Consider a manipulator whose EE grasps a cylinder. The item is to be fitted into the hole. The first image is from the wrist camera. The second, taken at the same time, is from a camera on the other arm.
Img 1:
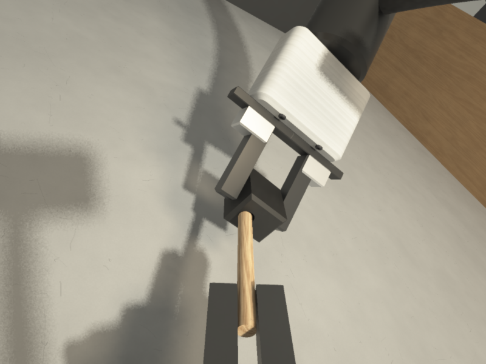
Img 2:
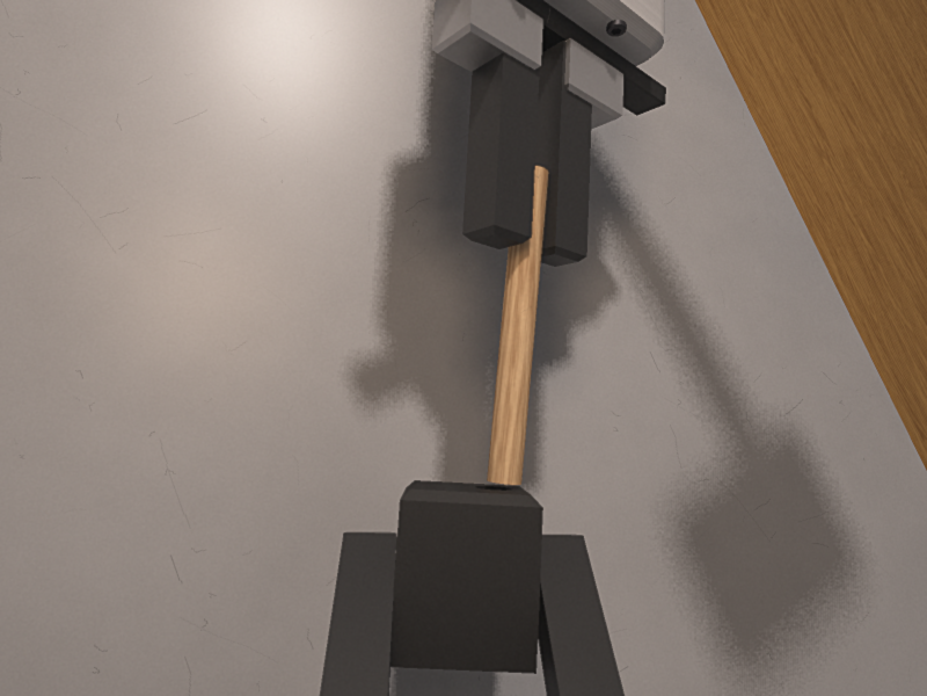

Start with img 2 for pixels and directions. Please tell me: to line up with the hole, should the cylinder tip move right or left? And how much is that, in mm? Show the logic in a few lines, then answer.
Tip at x=504, y=482, hole at x=493, y=488
Gap along the axis ≈ 1.5 mm
Pushed straight in, it lands at x=503, y=488
Its miss has a component of 10.1 px right
Scale that way ≈ 4.43 px/mm
Offset = 10.1 / 4.43 = 2.3 mm
Answer: 2.3 mm left
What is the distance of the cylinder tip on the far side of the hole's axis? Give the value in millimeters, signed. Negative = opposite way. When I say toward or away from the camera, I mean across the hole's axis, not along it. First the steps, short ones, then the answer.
Img 2: tip at x=504, y=482, hole at x=493, y=488
Img 1: tip at x=244, y=216, hole at x=247, y=217
Let g be the gap along the axis, d the offset away from img 2's camera, and s the offset to the right in img 2
s ≈ 2.3 mm
In img 2 it looks 1.4 mm out along the axis: 1.0 g + 0.1 d = 1.4
In img 1 it looks -1.3 mm across the axis (right is positive): -0.78 d - 0.63 s = -1.3
Solving: g = 1.4 mm, d = -0.2 mm
Answer: -0.2
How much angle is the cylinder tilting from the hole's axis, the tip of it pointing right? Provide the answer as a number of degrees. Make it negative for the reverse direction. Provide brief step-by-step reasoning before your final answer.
Tip at x=504, y=482
50 mm back along its center line: x=523, y=266
If it were straight, that would be at x=514, y=266
The difference has a component of 8.9 px right
At about 4.25 px/mm, that's 8.9 / 4.25 = 2.1 mm
Its tail end leans asin(2.1 / 50) = 2° that way, so its tip points left
Answer: -2
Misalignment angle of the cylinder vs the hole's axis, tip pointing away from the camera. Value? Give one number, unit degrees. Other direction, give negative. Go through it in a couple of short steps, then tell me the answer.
Tip at x=504, y=482
50 mm back along its center line: x=523, y=266
If it were straight, that would be at x=514, y=266
The difference has a component of 0.5 px closer to the camera
At about 1.09 px/mm, that's 0.5 / 1.09 = 0.5 mm
Its tail end leans asin(0.5 / 50) = 1° that way, so its tip points farther from the camera
Answer: 1
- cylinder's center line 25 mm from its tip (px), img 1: x=245, y=246
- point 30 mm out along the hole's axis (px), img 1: x=249, y=254
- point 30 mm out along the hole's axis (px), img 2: x=500, y=356
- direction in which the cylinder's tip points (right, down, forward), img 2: [-0.10, 0.99, -0.11]
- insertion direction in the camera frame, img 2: [-0.06, 0.99, -0.12]
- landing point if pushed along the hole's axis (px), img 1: x=244, y=215
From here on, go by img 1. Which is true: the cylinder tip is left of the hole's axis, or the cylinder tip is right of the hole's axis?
left
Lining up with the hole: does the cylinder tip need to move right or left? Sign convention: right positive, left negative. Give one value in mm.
1.3
